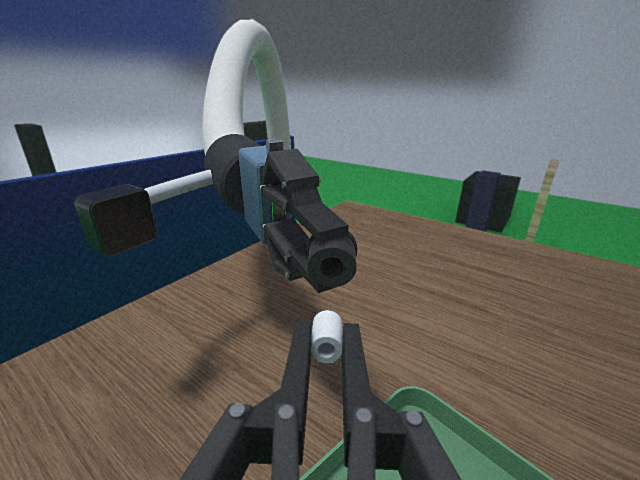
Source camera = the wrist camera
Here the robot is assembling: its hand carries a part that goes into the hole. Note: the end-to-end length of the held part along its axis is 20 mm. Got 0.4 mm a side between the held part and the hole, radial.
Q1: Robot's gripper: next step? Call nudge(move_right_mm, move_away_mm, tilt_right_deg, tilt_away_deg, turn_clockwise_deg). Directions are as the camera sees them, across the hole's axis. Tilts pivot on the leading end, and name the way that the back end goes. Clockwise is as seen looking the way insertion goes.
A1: nudge(1.7, -0.2, 0, 12, 0)
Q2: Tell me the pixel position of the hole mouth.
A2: x=331, y=268
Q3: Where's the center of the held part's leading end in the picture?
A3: x=327, y=323
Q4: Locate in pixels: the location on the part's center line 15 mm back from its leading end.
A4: x=326, y=342
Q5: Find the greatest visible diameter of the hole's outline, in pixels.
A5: 24 px
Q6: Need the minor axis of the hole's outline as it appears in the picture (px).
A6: 20 px
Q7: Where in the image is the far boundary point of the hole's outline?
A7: x=331, y=278
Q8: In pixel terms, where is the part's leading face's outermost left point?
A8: x=313, y=322
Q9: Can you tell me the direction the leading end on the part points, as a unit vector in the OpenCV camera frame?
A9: [0.04, -0.31, 0.95]
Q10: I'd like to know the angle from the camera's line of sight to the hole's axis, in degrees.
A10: 35°
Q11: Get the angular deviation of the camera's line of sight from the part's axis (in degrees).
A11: 32°
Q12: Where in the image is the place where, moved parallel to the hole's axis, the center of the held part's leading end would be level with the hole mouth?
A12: x=329, y=268
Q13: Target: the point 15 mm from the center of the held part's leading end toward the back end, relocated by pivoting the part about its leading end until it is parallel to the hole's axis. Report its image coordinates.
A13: x=326, y=348
